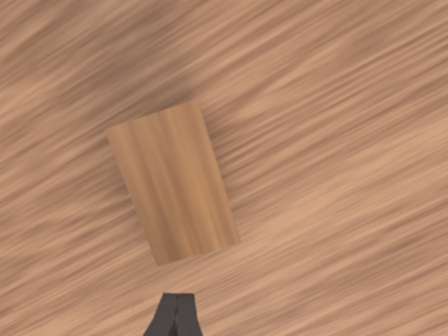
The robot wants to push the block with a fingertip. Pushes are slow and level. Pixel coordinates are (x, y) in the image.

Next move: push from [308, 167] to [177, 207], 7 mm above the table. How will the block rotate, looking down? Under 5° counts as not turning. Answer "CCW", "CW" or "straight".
CW
